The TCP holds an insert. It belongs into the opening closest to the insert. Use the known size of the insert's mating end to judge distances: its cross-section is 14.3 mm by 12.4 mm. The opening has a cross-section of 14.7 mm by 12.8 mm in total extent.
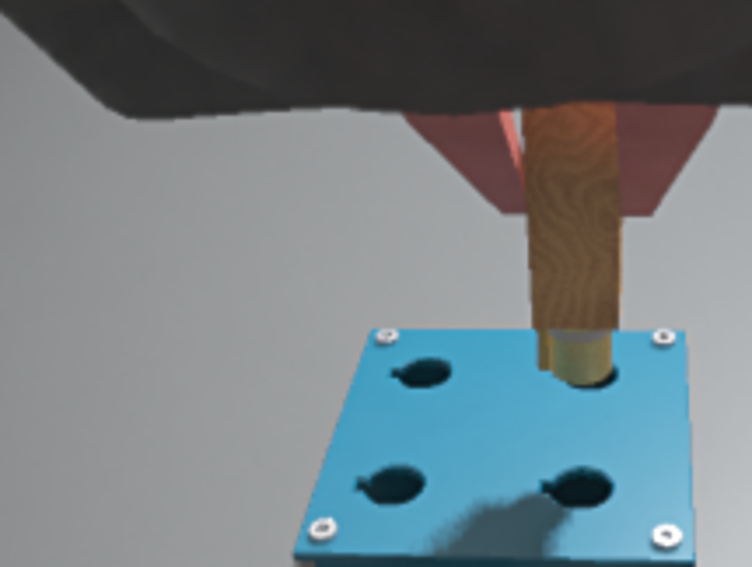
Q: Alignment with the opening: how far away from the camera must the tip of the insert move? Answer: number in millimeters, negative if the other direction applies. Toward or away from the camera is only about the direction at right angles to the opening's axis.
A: -6.1

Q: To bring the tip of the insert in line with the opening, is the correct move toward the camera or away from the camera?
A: Toward

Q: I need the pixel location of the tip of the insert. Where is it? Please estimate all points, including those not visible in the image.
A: (580, 367)

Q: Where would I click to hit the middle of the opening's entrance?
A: (581, 487)

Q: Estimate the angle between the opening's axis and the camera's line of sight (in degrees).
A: 49.8 degrees

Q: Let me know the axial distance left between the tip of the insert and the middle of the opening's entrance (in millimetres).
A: 25.4 mm

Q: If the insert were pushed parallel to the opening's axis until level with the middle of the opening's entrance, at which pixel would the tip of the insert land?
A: (582, 468)

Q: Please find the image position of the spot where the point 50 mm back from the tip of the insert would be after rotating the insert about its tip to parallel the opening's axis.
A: (575, 128)

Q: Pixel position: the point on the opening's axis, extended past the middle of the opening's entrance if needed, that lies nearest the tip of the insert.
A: (579, 385)
